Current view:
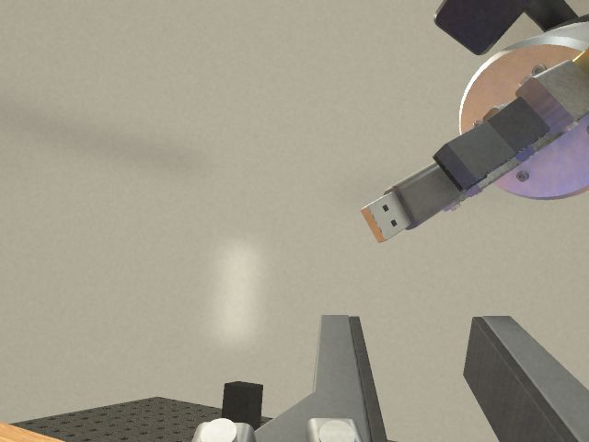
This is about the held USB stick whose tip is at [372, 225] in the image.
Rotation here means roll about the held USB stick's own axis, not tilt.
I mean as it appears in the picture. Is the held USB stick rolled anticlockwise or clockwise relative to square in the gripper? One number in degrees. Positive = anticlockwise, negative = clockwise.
-13

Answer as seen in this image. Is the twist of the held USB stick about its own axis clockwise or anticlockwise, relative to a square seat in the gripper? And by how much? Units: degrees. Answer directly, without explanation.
clockwise, 13°

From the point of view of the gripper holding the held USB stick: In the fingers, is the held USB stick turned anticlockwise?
yes
